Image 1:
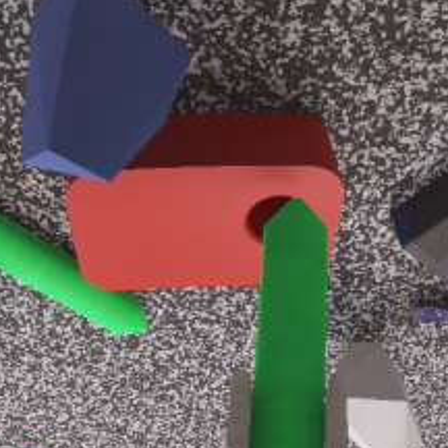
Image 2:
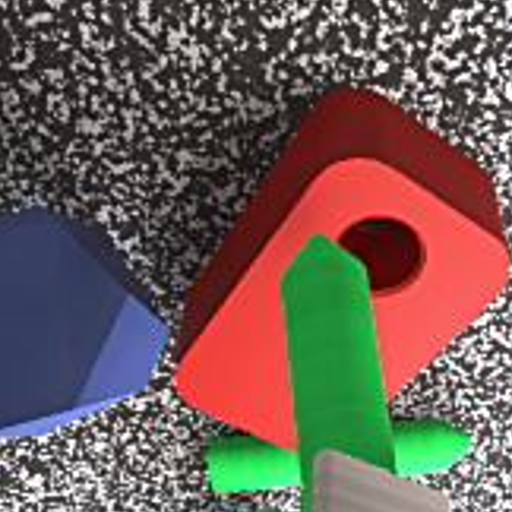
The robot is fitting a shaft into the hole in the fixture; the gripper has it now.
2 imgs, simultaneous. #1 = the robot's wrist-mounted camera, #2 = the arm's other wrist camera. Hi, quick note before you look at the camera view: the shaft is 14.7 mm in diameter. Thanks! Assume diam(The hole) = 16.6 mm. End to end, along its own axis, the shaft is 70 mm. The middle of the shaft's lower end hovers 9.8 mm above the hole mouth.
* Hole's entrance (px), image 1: (279, 221)
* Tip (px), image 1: (297, 202)
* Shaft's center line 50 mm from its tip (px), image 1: (288, 397)
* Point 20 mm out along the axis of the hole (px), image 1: (286, 276)
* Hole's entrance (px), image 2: (377, 258)
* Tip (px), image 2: (318, 241)
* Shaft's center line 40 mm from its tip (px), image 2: (344, 442)
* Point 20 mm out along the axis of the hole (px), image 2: (382, 328)
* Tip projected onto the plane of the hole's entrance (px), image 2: (318, 208)
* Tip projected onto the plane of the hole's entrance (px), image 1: (293, 177)
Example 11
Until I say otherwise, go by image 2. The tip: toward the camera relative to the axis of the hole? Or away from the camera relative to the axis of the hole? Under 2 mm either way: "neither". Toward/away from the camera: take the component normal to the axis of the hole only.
Toward
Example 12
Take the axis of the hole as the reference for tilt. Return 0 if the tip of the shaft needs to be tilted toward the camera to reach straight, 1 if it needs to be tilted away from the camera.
1
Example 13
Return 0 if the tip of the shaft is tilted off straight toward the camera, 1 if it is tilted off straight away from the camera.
0
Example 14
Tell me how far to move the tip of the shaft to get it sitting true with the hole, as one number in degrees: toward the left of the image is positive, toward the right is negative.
-5°
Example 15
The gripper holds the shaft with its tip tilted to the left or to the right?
The tip is tilted to the left.
